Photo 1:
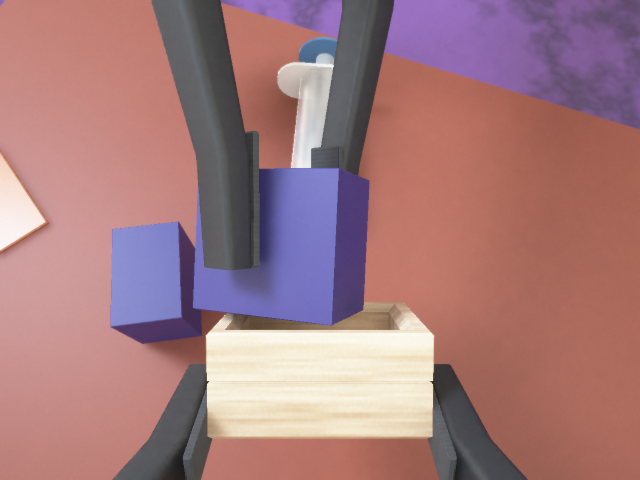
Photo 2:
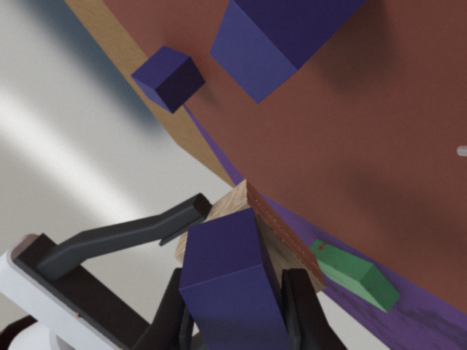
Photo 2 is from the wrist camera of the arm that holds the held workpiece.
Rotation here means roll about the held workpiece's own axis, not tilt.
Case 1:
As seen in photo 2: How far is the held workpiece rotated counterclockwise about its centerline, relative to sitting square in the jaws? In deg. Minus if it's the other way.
18.4
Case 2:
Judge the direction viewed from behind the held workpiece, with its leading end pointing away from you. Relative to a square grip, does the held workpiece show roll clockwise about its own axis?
No
